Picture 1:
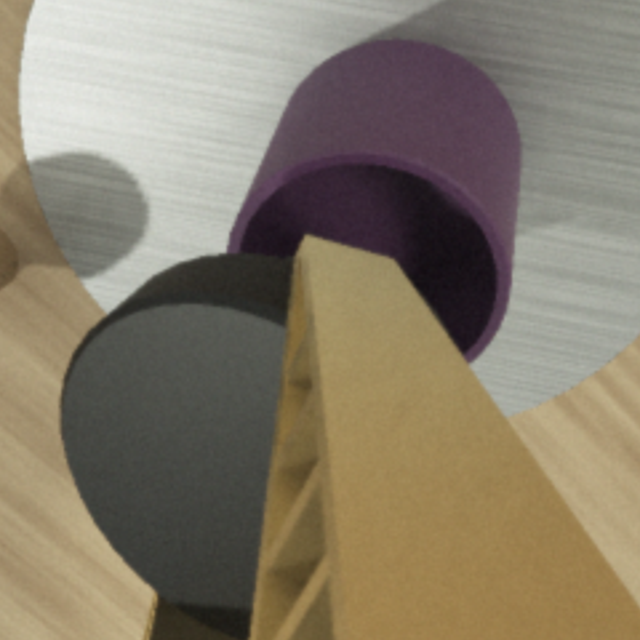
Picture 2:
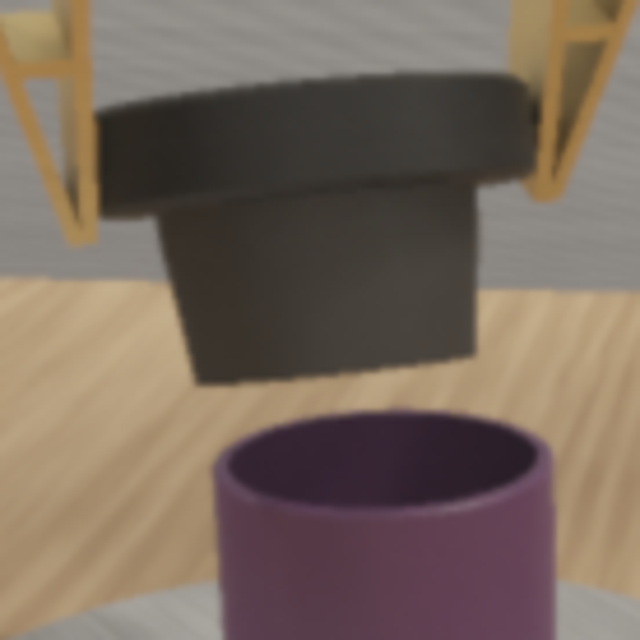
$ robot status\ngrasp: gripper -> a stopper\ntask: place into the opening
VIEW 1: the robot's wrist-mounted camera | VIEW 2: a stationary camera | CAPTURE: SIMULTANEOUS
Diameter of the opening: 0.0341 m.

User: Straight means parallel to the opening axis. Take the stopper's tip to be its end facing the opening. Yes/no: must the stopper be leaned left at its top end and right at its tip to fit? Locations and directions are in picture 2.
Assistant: no
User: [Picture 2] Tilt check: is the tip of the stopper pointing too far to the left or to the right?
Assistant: right
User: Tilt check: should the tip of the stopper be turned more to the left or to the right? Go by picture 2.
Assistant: left
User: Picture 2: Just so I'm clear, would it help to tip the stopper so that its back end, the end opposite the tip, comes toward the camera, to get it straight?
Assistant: Yes
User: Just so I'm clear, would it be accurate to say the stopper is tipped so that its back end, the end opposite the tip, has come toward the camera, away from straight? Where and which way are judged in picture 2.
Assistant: No
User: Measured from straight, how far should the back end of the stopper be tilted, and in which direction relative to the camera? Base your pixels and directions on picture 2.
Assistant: 14.0°, toward the camera
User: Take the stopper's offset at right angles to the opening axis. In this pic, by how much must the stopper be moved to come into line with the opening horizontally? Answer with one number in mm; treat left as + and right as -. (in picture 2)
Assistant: -5 mm
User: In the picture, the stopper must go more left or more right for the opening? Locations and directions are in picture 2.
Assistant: More right
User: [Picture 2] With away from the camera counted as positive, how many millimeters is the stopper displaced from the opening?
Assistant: -2 mm
